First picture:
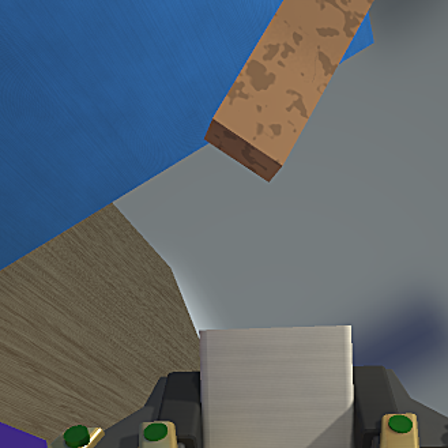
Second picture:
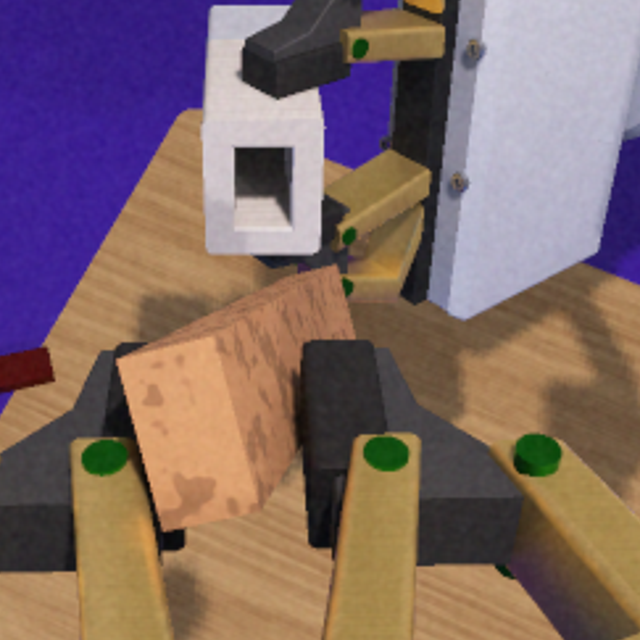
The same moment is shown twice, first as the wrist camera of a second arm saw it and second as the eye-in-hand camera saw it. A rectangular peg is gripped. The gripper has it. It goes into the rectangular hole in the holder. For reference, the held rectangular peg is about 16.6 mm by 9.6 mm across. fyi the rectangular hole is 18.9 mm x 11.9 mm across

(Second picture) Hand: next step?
Swing the rectangular peg's tail end 9° right and 30° to the far side, pivoting on its tip. Roll it 17° clockwise, as seen from its tail end. Shift the rectangular peg 9.5 mm left and 6.6 mm to the near side. Then slide it straight in.

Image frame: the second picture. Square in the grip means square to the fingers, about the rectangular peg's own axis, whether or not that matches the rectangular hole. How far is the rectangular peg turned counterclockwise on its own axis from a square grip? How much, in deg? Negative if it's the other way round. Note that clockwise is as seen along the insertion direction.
+14

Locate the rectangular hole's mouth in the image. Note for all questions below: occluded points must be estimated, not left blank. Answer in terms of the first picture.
(275,329)

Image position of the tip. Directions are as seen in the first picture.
(242,152)

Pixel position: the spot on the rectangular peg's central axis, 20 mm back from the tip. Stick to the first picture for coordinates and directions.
(284,79)

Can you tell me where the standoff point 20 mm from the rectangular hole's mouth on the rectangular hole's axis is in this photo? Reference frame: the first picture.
(272,242)

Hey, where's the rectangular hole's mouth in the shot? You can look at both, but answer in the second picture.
(263,189)

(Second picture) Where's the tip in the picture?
(322,314)

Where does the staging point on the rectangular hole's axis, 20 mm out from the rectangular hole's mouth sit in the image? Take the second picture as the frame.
(265,239)

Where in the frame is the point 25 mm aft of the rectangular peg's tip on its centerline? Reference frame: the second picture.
(302,332)

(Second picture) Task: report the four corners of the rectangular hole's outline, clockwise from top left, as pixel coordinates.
(234,148), (292,148), (290,228), (235,229)

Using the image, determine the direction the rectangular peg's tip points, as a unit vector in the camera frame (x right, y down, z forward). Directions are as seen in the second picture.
[0.18, -0.10, 0.98]

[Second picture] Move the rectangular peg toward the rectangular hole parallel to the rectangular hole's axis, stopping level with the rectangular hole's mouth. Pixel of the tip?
(310,213)

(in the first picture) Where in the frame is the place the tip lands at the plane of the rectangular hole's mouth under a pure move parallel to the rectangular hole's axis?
(247,329)
